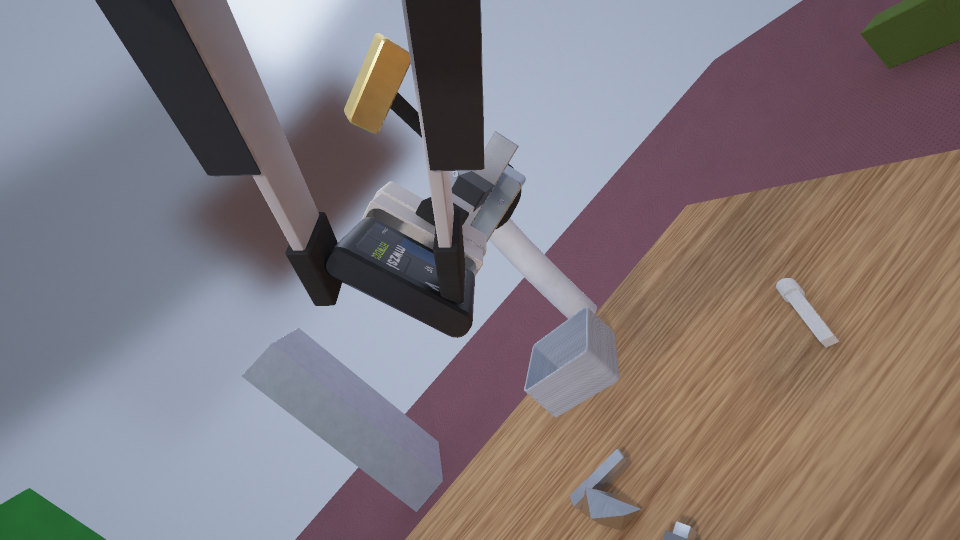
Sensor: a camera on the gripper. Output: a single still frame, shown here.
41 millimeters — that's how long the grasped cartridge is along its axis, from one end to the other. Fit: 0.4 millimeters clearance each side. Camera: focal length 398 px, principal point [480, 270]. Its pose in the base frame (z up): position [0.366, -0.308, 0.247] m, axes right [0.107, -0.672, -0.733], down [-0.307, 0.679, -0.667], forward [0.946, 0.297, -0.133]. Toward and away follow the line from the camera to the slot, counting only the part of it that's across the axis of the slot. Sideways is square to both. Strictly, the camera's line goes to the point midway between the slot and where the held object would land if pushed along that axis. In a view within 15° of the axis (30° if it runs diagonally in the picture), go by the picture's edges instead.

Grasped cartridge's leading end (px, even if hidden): [417, 255]
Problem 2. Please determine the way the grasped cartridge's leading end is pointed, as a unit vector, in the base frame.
[0.99, 0.00, 0.13]
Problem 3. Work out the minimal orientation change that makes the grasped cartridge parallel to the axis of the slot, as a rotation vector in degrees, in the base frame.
[0, 0, 0]
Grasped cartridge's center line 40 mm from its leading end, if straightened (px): [399, 295]
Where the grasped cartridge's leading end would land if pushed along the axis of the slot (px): [421, 246]
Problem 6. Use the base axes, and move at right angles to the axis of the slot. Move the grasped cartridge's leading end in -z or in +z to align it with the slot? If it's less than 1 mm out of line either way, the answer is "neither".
neither
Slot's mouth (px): [421, 246]
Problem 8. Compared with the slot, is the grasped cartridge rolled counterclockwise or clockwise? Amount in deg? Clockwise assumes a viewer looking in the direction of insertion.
0.0 deg
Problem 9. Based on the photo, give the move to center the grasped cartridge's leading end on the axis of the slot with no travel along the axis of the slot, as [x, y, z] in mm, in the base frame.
[0.0, 0.0, 0.2]
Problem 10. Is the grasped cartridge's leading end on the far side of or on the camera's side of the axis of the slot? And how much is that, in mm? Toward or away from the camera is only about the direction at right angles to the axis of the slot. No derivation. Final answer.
0.0 mm
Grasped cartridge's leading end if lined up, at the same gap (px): [417, 254]
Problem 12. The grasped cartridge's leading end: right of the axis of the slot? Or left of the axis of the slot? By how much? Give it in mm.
Right, 0.2 mm
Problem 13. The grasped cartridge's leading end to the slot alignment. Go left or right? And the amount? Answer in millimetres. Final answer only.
Left, 0.2 mm
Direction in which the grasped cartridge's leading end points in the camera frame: [0.01, -0.39, 0.92]
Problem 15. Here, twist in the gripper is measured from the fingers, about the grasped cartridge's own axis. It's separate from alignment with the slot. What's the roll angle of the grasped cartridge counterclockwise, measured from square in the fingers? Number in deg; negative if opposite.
-31.9
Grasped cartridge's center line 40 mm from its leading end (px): [400, 295]
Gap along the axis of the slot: 11.7 mm
